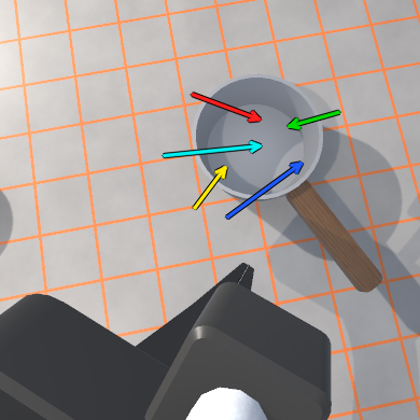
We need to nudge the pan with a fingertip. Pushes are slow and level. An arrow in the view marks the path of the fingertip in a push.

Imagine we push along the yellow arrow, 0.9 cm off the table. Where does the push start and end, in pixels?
From (194, 207) to (224, 167)

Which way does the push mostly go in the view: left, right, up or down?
up

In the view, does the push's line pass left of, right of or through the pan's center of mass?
Left of it

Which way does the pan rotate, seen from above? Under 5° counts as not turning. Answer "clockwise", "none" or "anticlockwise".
clockwise
